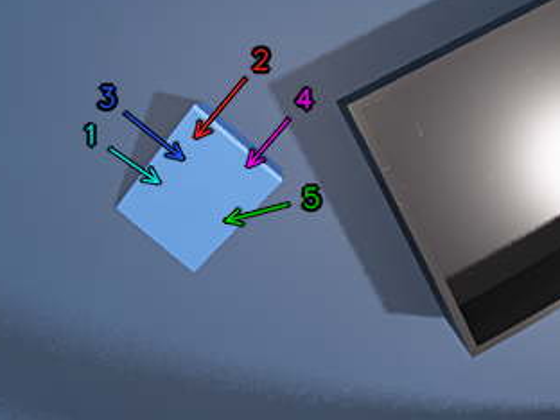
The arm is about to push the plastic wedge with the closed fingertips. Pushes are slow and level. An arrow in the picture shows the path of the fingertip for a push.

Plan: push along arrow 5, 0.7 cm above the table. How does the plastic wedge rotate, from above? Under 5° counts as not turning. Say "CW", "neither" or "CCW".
CW
